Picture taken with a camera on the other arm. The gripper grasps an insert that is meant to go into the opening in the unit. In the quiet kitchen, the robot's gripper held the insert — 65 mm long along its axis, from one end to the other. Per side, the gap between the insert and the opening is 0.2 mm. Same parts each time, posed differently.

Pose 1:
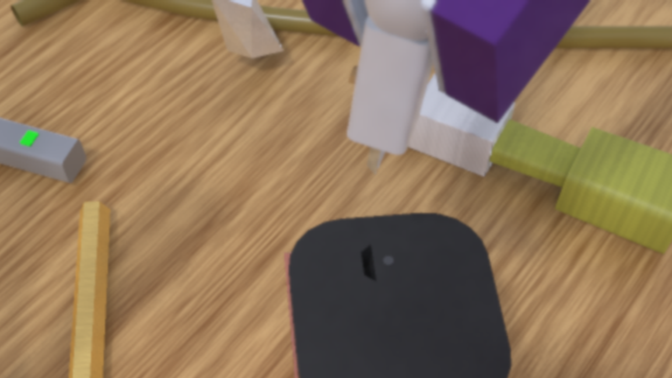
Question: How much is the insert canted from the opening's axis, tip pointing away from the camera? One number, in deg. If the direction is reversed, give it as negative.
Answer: -4
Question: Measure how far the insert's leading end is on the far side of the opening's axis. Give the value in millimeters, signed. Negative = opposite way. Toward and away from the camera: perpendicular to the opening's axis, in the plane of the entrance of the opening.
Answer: -1.3
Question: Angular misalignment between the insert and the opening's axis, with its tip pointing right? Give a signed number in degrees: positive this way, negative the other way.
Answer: -6
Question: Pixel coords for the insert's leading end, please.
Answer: [376, 157]

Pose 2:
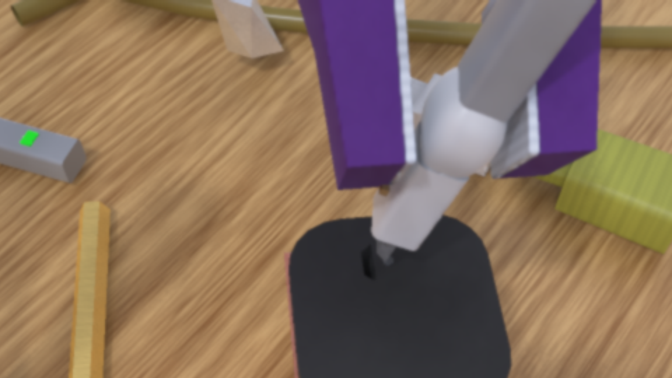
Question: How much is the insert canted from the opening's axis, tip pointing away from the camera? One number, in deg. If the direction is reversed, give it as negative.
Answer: -4
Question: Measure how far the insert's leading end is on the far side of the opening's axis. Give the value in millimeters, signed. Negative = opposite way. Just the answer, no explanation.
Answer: +1.6
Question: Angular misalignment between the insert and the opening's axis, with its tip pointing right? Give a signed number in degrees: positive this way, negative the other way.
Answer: -21
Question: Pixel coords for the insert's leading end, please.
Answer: [381, 243]

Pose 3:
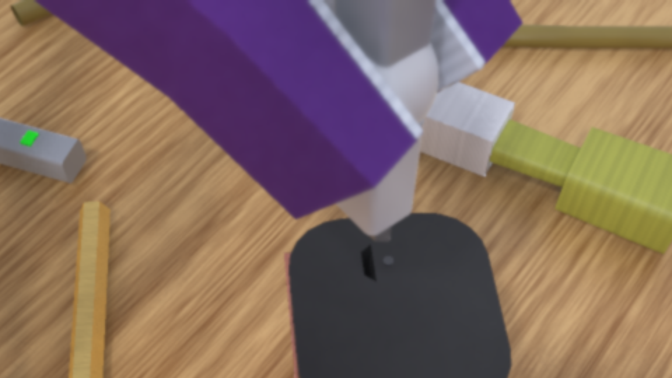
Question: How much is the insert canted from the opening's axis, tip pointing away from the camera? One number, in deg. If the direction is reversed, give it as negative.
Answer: 0
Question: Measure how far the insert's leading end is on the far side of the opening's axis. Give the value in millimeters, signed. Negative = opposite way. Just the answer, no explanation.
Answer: -8.3
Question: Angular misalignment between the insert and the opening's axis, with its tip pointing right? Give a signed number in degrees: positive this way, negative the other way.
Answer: 0
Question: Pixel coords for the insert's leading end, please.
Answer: [369, 228]

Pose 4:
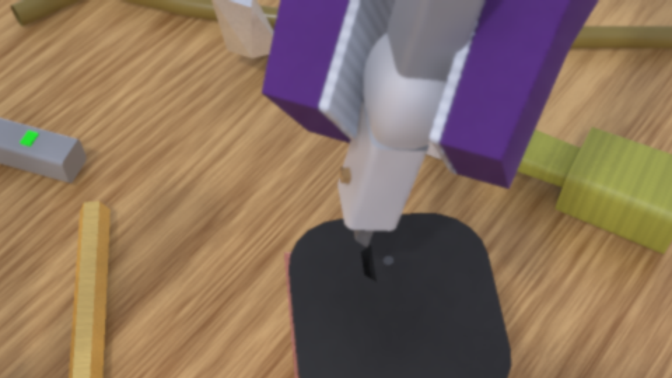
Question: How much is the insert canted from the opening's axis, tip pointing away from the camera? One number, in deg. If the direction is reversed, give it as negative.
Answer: -2
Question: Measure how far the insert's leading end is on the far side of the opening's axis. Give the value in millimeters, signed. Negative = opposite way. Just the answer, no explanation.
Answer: -1.1
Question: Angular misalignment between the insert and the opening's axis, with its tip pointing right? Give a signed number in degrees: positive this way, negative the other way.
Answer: -11
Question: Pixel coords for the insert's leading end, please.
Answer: [358, 229]

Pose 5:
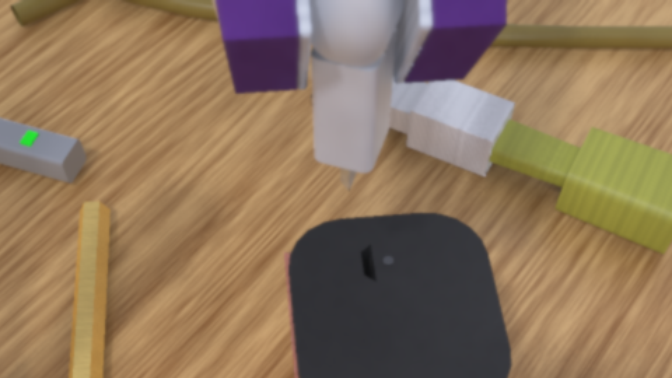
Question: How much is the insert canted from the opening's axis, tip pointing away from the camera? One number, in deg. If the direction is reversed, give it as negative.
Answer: 0
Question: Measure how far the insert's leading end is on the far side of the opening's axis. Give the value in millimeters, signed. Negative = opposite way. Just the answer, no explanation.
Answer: -3.5
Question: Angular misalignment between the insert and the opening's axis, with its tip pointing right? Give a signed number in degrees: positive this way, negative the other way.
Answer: 0
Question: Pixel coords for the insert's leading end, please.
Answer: [351, 171]

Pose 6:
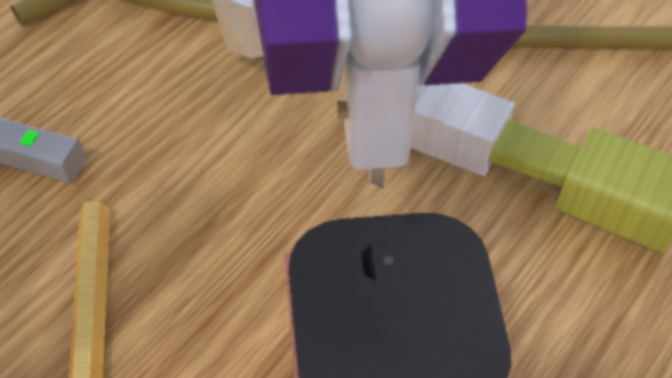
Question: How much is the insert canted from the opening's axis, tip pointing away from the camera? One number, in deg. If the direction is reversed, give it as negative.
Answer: 0
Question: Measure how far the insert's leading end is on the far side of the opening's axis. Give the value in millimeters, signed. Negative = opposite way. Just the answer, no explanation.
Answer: 0.0
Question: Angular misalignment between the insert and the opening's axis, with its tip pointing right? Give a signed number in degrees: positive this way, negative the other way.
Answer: 0
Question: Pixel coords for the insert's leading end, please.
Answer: [374, 170]

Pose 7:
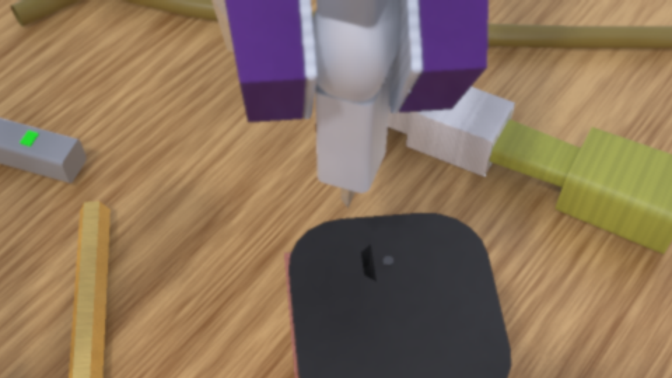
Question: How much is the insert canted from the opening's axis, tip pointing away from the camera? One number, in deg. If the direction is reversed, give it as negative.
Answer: 0
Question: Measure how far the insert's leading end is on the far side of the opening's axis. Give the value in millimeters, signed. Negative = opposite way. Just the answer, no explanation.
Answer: +3.3
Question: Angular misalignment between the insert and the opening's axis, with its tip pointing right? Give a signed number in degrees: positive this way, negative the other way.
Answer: 0
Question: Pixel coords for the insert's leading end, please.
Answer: [350, 190]

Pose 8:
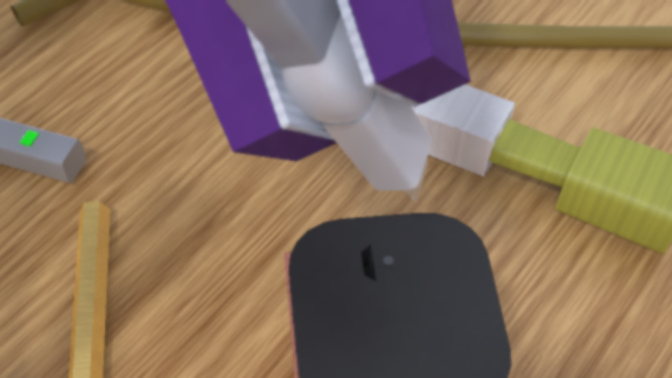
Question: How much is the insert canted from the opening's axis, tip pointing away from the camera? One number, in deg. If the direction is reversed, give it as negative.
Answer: +7
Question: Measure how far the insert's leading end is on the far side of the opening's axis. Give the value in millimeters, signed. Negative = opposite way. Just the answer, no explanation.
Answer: +8.5
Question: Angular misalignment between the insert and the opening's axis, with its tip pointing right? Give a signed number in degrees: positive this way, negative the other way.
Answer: +29
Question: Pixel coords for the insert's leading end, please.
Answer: [417, 183]
